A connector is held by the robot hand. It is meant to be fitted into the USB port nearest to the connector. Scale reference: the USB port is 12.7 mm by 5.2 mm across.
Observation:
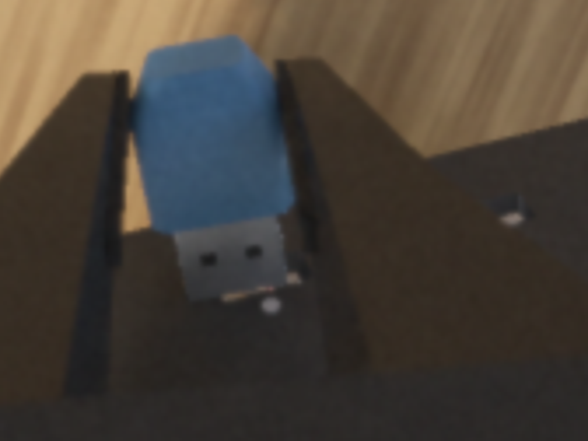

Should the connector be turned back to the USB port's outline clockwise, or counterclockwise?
counterclockwise

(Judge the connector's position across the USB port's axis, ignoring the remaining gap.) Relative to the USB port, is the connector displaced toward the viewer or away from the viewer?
Toward the viewer

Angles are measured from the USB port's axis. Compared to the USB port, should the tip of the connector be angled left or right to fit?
Left.

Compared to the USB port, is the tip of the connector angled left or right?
Right.

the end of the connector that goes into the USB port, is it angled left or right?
right

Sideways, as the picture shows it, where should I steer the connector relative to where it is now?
Further right

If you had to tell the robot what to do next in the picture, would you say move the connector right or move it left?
I'd say move it right.
